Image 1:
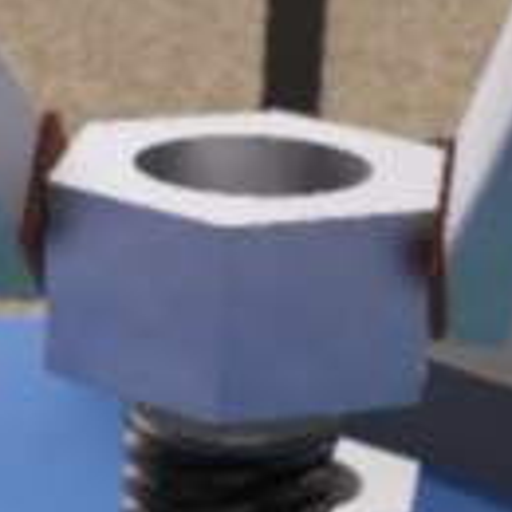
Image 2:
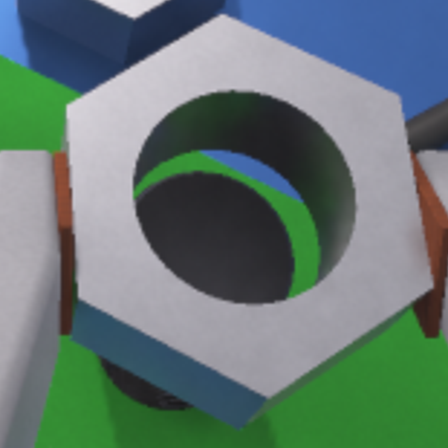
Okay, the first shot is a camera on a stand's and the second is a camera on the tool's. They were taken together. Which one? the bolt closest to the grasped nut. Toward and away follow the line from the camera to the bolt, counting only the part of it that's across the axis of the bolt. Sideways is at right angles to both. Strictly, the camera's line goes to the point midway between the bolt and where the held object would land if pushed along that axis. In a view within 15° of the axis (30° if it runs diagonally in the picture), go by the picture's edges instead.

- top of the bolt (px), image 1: [233, 405]
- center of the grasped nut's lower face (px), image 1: [242, 353]
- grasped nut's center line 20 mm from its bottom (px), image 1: [252, 168]
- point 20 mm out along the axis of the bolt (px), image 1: [242, 224]
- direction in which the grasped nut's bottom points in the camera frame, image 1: [-0.03, 0.90, 0.43]
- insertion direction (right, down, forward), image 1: [-0.03, 0.90, 0.43]
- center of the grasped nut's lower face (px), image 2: [218, 245]
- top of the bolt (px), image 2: [205, 254]
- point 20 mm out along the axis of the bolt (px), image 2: [227, 207]
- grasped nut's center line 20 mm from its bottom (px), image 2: [243, 194]
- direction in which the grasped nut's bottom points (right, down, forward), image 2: [0.01, 0.46, 0.89]
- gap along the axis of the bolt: 6.2 mm
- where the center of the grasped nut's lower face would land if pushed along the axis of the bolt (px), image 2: [212, 258]
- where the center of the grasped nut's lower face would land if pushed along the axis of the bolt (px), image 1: [240, 407]

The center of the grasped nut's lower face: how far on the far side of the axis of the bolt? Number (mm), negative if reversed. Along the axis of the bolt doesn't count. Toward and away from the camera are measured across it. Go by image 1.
-0.6

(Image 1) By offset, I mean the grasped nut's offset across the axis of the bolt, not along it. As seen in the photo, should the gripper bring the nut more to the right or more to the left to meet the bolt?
It should bring it more to the left.

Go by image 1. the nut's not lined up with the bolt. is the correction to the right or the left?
to the left

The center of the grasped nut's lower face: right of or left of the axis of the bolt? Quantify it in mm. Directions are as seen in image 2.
right, 1.0 mm

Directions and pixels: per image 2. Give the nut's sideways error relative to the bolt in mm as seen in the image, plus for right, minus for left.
+1.0 mm
